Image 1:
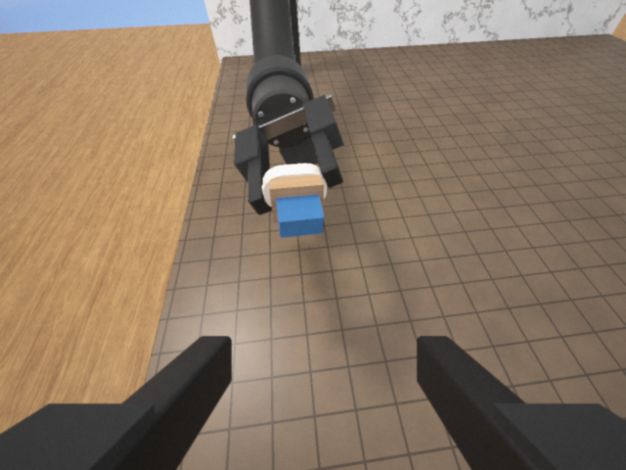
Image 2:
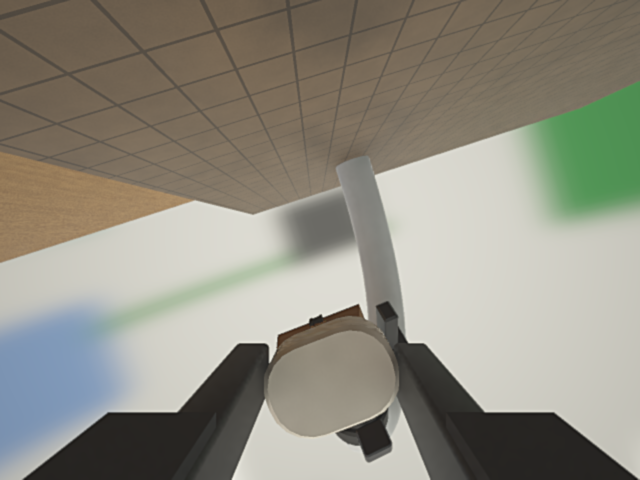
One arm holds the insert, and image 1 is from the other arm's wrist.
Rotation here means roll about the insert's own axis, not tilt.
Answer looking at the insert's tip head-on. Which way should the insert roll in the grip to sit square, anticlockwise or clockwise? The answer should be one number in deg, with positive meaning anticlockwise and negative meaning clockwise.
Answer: 21.0
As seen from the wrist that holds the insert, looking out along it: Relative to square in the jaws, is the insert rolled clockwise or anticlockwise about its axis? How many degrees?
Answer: anticlockwise, 21.0 degrees
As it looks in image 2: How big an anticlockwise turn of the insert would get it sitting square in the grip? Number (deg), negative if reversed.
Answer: -21.0
